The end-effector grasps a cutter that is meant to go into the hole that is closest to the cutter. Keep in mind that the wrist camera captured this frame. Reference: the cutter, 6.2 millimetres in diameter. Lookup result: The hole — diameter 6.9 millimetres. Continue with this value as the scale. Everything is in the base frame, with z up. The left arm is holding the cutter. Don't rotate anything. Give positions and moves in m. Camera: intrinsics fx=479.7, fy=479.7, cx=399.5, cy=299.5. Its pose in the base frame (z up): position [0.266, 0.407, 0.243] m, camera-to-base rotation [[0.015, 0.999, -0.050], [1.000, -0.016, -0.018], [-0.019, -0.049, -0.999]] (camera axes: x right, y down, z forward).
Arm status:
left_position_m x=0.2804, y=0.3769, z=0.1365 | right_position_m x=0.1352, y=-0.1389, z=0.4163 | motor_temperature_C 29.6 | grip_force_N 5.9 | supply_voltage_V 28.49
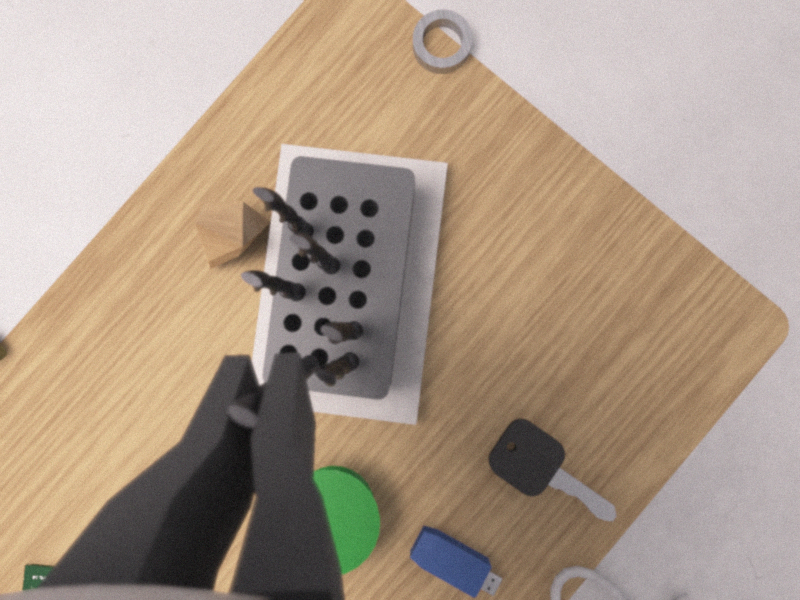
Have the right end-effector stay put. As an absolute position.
x=0.1352, y=-0.1389, z=0.4163
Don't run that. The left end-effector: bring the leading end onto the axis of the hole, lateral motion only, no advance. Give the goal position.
x=0.2797, y=0.3760, z=0.1365
